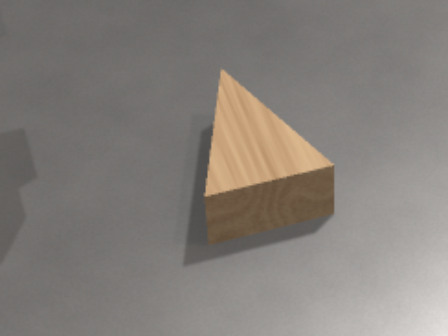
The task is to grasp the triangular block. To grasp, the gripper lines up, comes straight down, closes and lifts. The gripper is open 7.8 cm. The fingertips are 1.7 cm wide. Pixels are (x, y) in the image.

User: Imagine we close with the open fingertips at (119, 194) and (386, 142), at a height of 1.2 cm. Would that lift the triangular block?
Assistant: Yes.
